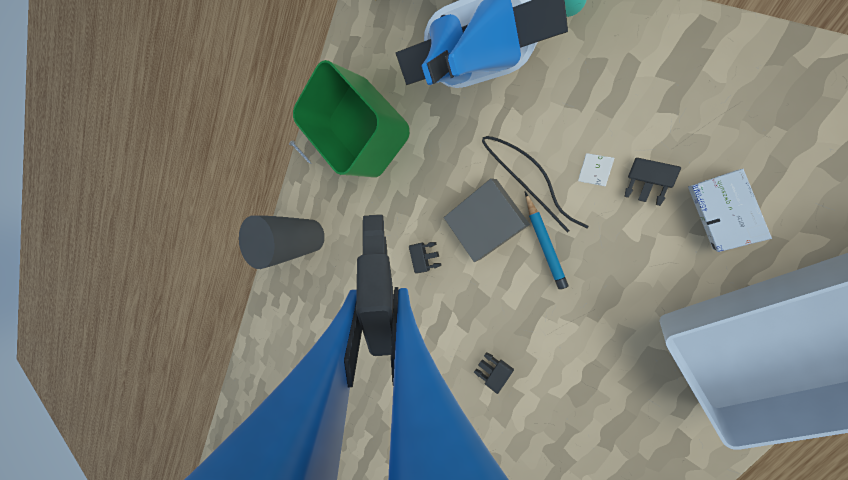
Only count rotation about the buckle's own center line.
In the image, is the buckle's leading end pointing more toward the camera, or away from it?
Away
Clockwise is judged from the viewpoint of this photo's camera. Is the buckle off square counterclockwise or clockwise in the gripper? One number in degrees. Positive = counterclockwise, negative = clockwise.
0
